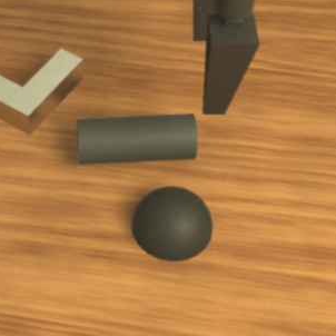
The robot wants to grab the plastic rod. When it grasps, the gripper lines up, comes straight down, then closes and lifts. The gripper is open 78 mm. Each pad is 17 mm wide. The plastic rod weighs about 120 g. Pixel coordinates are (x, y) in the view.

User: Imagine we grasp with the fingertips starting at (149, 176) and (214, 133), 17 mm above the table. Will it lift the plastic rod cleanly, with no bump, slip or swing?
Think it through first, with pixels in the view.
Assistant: Way in: clear.
The fingers overlap it by 24 mm from their tips.
They meet a corner or a slope.
That's too steep for friction to hold.
Answer: No.
